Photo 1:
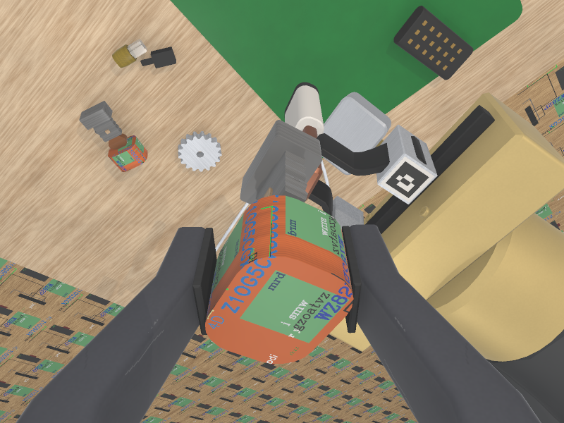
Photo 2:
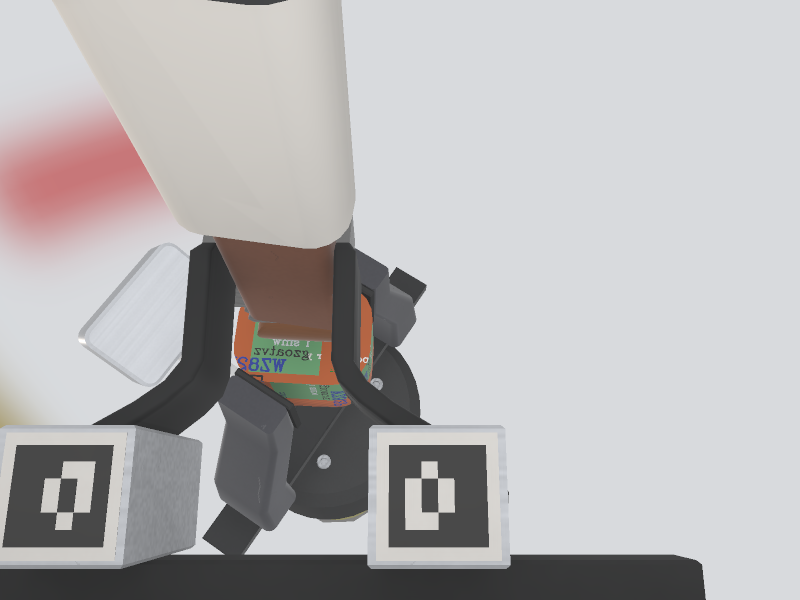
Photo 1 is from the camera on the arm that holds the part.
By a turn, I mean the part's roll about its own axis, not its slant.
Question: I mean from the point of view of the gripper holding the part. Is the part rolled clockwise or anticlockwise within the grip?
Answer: Clockwise

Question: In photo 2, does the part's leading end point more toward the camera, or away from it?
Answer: Toward

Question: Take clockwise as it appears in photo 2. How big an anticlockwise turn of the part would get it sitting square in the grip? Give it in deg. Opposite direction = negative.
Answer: -30

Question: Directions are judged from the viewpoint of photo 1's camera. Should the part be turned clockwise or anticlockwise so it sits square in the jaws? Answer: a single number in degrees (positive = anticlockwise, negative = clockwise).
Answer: 30

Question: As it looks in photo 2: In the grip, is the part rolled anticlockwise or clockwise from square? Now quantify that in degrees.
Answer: Anticlockwise, 30 degrees
